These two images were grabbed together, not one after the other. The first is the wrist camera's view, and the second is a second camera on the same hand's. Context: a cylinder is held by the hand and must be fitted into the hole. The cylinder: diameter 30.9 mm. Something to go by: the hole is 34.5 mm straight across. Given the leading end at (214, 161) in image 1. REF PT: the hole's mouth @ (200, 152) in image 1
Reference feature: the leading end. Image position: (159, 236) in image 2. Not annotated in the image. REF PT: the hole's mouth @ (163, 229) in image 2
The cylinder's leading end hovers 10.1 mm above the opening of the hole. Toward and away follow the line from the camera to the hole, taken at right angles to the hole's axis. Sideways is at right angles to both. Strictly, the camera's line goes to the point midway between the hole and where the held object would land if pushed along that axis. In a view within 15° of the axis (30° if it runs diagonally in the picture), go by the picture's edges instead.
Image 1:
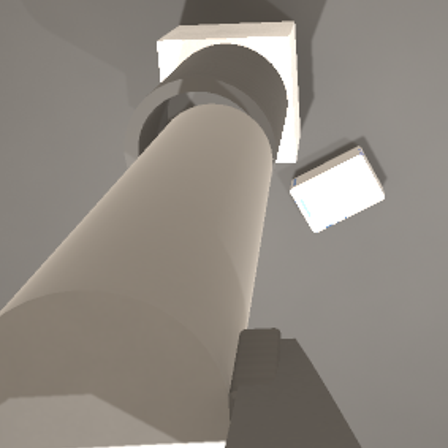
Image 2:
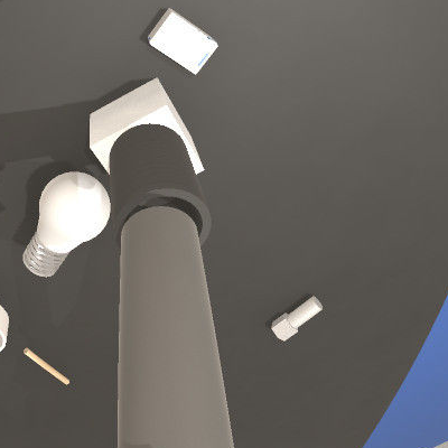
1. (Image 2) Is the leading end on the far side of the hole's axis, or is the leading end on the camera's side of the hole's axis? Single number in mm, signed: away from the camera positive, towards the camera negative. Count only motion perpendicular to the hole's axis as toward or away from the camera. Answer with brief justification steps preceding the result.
Image 2: leading end at (159, 236), hole at (163, 229)
Image 1: leading end at (214, 161), hole at (200, 152)
Let g be the gap along the axis, d the offset away from image 2's camera, and s the offset to the right in image 2
s ≈ -2.1 mm
In image 2 it looks 2.8 mm out along the axis: 0.65 g + 0.76 d + 0.01 s = 2.8
In image 1 it looks 4.3 mm across the axis (right is positive): -0.97 d + 0.23 s = 4.3
Solving: g = 10.1 mm, d = -4.9 mm
=> -4.9

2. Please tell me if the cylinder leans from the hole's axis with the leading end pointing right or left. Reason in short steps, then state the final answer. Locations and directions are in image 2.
Leading end at (159, 236)
50 mm back along its center line: (166, 335)
If it were straight, that would be at (178, 334)
The difference has a component of 11.3 px left
At about 3.1 px/mm, that's 11.3 / 3.1 = 3.6 mm
Its back end leans asin(3.6 / 50) = 4° that way, so its leading end points right
=> right

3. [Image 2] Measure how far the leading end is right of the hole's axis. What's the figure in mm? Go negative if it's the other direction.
-2.1

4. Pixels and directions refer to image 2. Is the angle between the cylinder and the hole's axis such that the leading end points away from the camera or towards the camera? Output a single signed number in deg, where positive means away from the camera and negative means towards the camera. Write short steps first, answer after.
Leading end at (159, 236)
50 mm back along its center line: (166, 335)
If it were straight, that would be at (178, 334)
The difference has a component of 1.3 px towards the camera
At about 1.79 px/mm, that's 1.3 / 1.79 = 0.7 mm
Its back end leans asin(0.7 / 50) = 1° that way, so its leading end points away from the camera
=> 1
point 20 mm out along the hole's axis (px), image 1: (187, 175)
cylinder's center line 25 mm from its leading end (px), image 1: (201, 187)
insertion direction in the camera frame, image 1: [0.00, -0.27, 0.96]
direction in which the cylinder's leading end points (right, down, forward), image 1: [-0.04, -0.21, 0.98]
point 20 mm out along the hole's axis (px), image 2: (169, 261)
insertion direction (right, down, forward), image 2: [-0.10, -0.49, 0.87]
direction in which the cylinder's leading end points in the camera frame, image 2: [-0.03, -0.49, 0.87]
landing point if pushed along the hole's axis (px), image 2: (156, 221)
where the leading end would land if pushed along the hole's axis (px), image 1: (219, 150)
